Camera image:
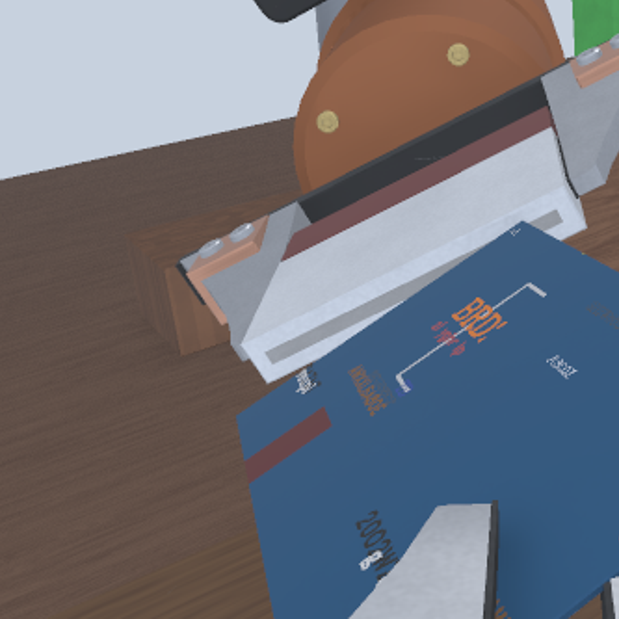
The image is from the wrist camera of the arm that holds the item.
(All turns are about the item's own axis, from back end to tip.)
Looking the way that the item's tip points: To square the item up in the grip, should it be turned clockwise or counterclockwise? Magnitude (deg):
Clockwise, 29 deg

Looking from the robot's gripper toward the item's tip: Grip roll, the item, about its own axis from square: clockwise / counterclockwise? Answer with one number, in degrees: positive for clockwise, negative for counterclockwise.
-29
